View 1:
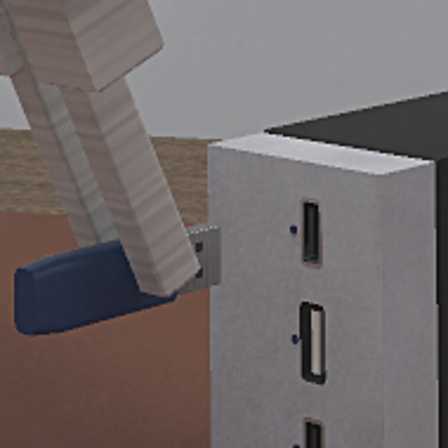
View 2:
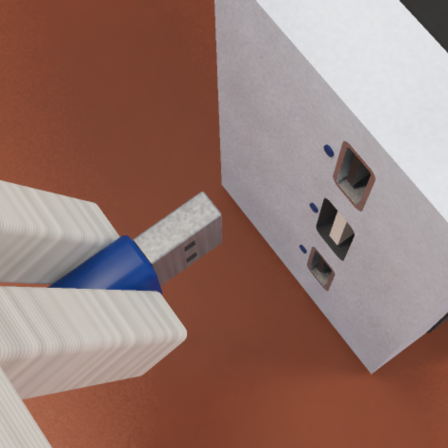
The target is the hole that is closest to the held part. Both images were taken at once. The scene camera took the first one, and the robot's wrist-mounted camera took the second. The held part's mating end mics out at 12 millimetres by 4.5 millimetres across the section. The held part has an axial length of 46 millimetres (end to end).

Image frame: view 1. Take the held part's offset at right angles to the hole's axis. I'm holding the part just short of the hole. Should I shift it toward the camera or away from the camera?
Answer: I should shift it toward the camera.

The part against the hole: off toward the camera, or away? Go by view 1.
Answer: away
